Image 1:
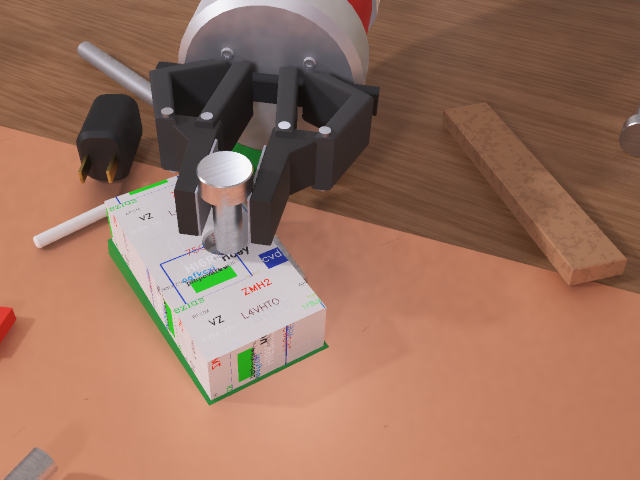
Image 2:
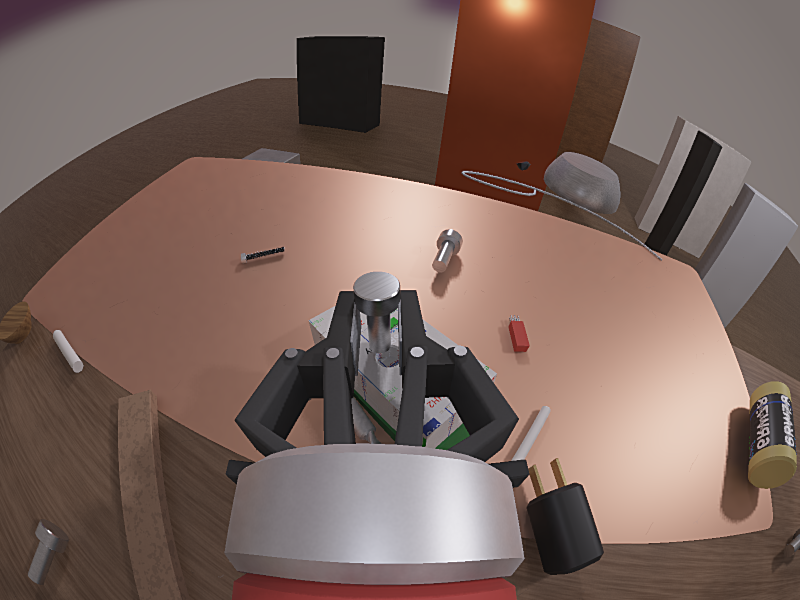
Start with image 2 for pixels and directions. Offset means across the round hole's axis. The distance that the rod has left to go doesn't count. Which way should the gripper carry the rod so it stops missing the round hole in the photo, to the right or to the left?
It should carry it to the right.

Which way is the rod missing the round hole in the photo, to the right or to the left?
It's missing it to the left.

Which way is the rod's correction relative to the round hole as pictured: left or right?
Right

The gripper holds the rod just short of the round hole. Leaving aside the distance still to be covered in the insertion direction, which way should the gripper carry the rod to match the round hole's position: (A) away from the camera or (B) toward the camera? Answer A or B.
B

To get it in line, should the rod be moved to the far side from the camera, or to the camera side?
To the camera side, 4.3 mm.

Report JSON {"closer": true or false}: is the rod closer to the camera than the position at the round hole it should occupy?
{"closer": false}
